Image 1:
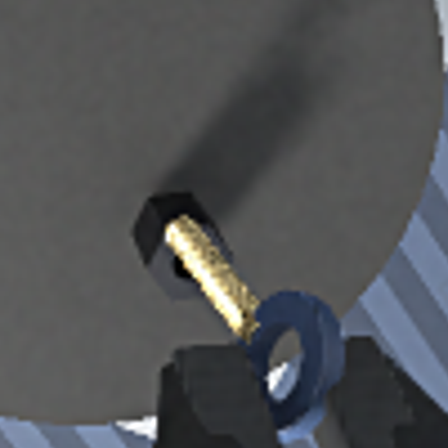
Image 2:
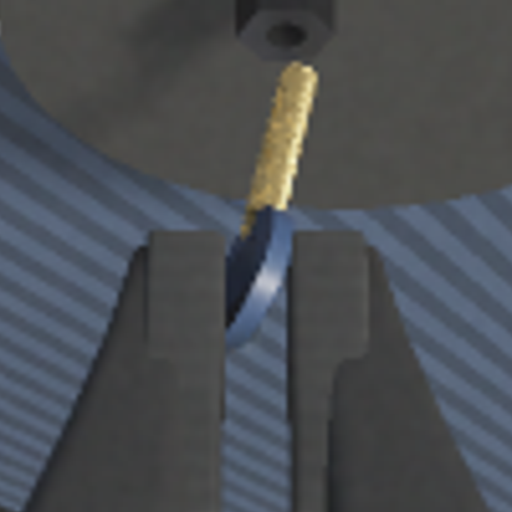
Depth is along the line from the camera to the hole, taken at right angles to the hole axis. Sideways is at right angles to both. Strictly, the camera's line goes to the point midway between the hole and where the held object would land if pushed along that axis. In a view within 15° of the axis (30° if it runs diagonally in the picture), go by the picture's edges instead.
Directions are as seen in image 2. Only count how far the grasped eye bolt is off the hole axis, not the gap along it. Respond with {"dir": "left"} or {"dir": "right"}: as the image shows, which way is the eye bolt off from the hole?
{"dir": "right"}

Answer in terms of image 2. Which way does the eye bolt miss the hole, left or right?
right

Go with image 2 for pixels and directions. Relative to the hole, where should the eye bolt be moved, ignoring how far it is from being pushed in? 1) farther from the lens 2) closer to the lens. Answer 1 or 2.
2

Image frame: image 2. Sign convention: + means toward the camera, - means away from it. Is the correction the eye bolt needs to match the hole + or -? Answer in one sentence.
The correction is +.

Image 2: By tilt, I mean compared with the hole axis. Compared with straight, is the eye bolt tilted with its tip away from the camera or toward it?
It's tilted with its tip away from the camera.

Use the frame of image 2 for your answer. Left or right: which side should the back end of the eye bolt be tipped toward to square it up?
Right

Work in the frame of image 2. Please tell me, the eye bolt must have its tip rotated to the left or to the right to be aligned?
To the left.

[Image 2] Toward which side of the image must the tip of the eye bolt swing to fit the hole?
Left
